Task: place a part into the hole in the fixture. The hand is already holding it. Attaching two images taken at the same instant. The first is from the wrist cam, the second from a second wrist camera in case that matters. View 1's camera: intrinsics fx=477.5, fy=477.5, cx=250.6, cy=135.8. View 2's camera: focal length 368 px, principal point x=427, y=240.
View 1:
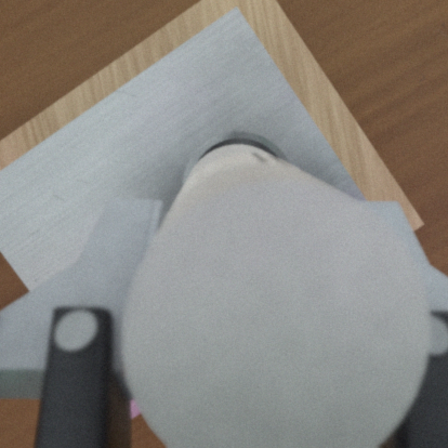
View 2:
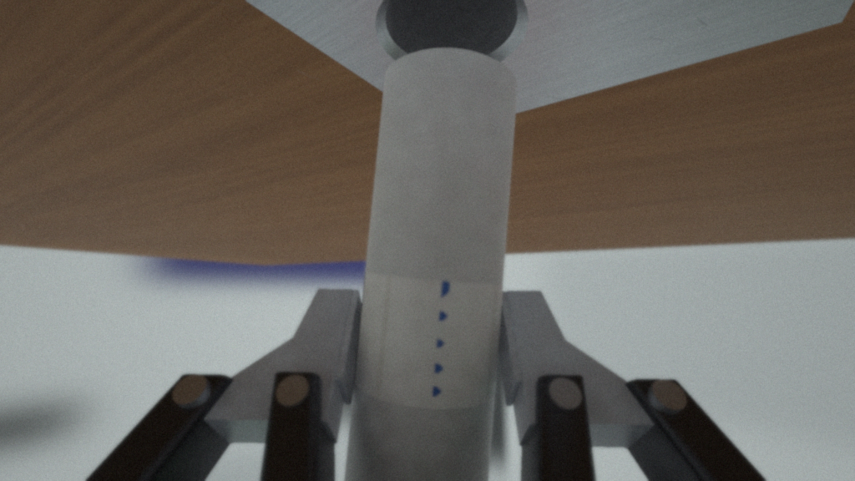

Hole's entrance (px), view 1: x=239, y=187
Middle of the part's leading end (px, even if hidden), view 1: x=237, y=197
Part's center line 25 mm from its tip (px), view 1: x=243, y=215
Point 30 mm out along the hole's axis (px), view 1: x=234, y=215
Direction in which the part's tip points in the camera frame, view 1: [-0.07, -0.02, 1.00]
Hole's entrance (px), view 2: x=450, y=32
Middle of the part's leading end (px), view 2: x=450, y=82
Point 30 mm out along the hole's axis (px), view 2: x=450, y=171
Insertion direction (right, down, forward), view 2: [0.01, -0.99, 0.14]
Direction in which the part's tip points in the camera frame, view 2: [0.09, -0.99, 0.07]
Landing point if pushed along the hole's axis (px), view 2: x=450, y=32
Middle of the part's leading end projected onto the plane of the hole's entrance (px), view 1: x=239, y=188
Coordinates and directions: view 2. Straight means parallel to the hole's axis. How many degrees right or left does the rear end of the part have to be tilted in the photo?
5° right.
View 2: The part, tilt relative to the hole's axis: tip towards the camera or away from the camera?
Towards
